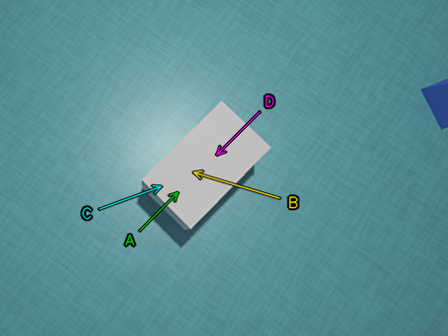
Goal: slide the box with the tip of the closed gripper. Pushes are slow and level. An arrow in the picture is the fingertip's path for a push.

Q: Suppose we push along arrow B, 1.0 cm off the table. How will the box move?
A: It slides along with almost no turn.
